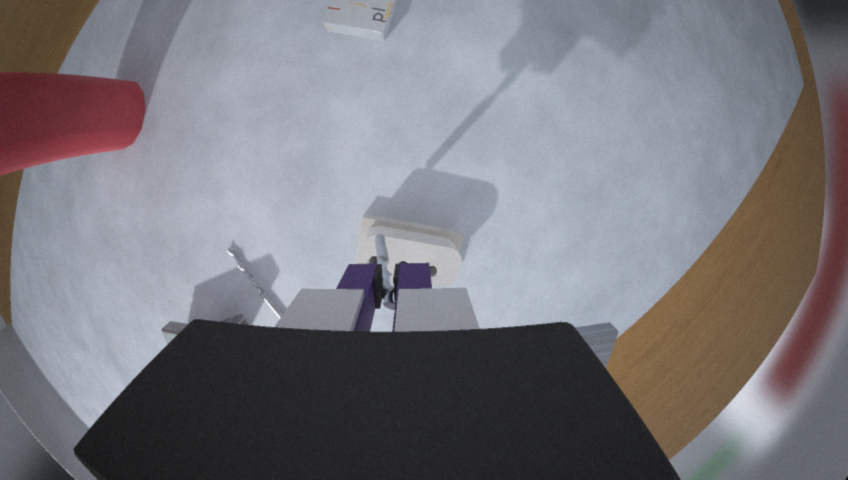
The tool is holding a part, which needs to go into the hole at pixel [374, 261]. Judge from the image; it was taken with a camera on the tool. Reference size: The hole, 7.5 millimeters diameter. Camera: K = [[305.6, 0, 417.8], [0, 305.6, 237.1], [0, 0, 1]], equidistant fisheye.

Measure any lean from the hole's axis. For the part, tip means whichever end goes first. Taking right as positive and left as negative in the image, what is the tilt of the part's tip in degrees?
-5°
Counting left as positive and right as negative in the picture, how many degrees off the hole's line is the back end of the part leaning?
-5°
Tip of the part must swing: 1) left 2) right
2
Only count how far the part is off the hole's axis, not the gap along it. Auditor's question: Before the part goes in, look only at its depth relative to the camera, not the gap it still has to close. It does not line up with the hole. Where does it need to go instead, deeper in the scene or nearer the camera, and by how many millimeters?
Deeper in the scene, 16.7 mm
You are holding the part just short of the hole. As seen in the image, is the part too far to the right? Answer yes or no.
Yes
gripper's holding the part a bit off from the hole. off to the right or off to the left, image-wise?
to the right
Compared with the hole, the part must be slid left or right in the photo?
Left
